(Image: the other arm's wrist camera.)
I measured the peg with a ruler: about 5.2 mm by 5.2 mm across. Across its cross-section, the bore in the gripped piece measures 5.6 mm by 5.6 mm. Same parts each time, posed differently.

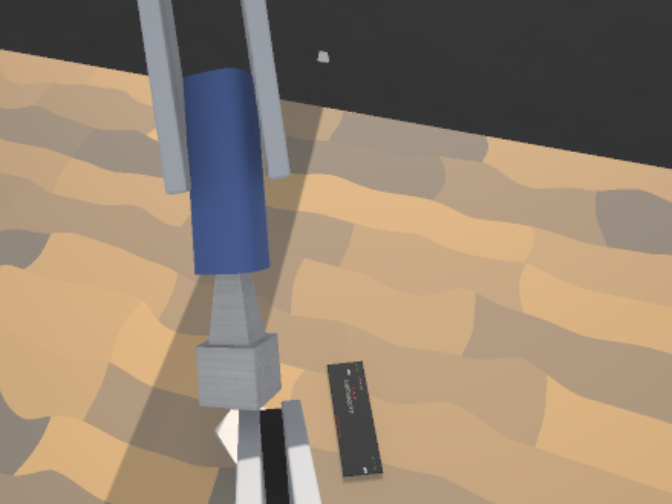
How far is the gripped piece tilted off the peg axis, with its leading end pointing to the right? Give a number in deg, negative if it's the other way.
-1

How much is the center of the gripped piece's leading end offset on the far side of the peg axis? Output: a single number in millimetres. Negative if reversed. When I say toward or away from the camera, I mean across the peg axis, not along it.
-2.2

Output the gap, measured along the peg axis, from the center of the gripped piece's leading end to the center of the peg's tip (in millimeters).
6.0 mm

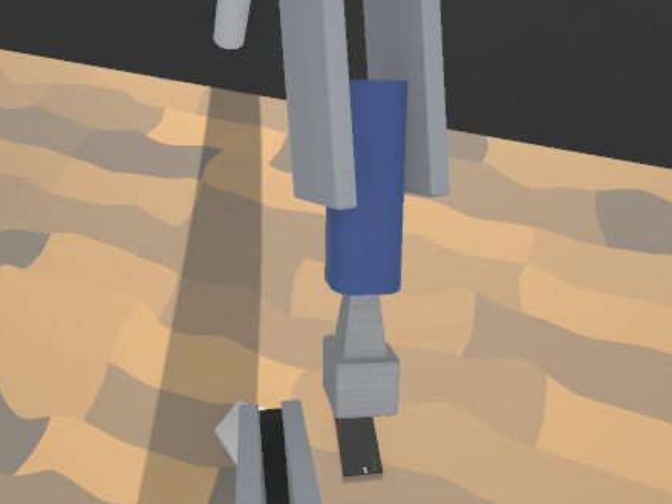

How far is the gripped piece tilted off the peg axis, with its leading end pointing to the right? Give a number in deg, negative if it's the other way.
-5

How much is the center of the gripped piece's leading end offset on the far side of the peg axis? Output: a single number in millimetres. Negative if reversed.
+3.5

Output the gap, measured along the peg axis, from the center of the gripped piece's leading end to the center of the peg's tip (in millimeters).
1.0 mm

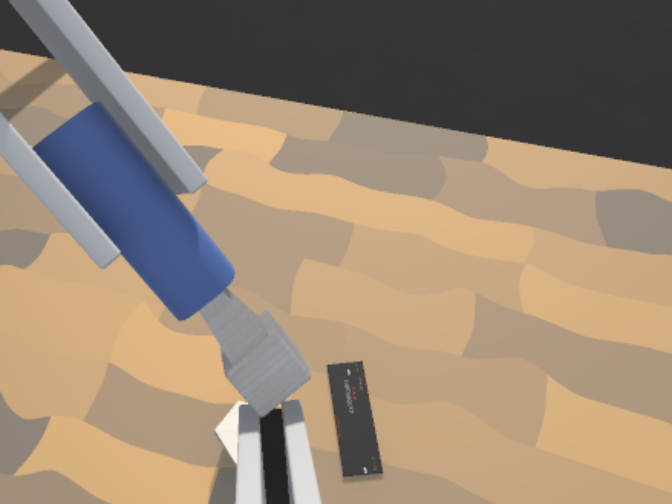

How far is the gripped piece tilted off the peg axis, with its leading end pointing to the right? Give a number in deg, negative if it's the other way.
+32

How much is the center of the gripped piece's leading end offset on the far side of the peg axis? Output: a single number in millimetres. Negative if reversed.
+0.1

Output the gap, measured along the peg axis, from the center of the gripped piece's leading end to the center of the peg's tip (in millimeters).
7.8 mm

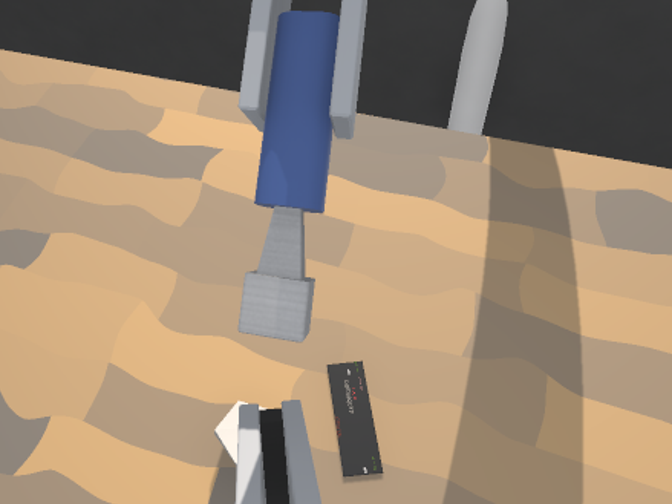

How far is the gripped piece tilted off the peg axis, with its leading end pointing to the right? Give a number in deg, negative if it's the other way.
-12

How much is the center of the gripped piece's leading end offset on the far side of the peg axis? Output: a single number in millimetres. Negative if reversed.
-0.7

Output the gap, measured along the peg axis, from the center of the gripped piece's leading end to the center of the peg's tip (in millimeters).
19.4 mm

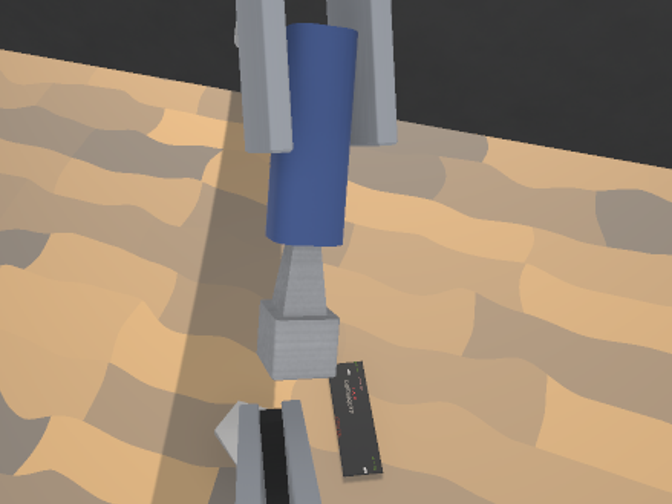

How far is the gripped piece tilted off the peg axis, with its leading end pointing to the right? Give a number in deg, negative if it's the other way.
-8

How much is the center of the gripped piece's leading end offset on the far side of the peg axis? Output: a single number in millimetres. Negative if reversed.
-2.8

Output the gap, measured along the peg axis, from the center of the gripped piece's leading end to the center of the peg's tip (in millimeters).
12.6 mm

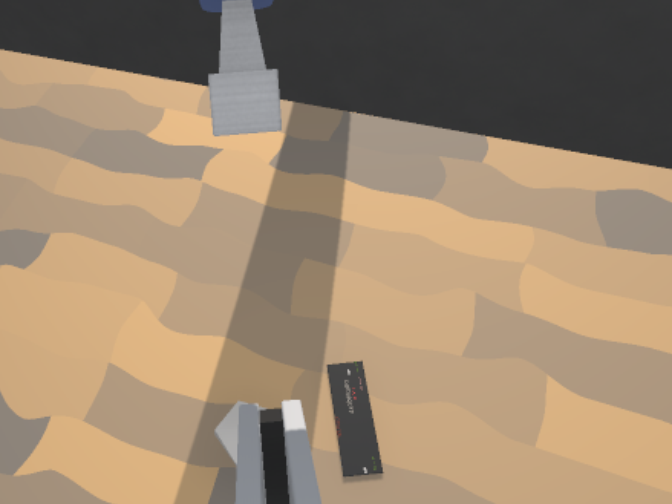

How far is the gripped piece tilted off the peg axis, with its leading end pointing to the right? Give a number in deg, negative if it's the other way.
0

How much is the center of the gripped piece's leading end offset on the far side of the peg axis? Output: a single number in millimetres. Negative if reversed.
0.0

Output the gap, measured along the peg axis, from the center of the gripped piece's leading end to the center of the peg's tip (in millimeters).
63.5 mm

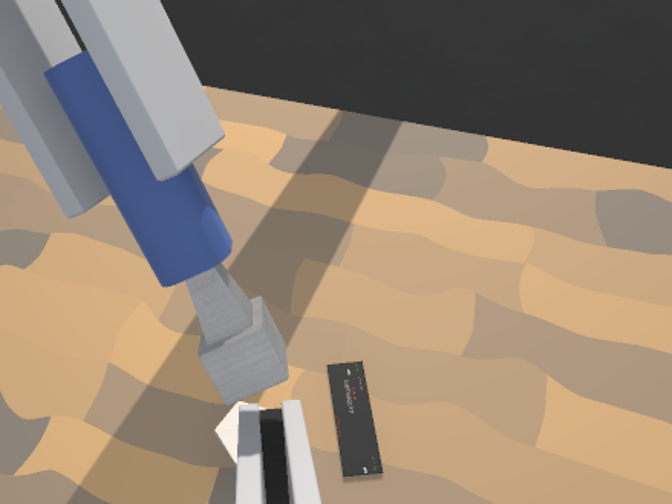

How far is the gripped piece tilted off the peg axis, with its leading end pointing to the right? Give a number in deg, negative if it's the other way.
+21

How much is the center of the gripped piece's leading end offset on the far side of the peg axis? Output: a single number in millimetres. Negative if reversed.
-6.7

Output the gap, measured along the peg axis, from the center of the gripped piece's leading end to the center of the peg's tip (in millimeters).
13.5 mm

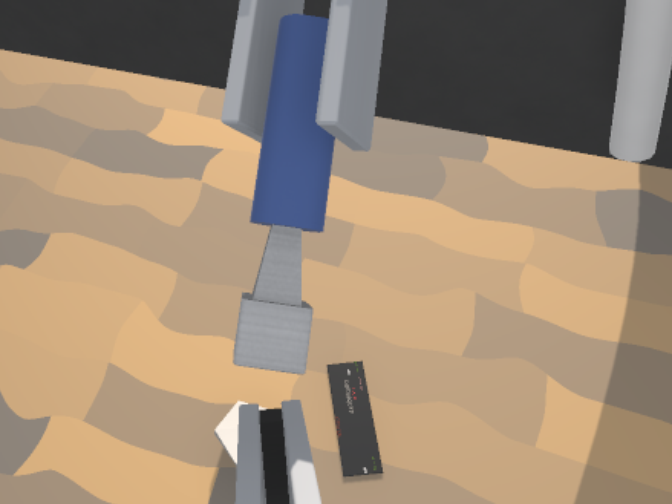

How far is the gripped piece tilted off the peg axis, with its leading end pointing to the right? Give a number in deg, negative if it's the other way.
-13

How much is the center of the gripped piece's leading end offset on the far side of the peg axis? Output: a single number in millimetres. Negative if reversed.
-9.7

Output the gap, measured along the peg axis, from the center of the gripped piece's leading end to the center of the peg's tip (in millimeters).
17.1 mm
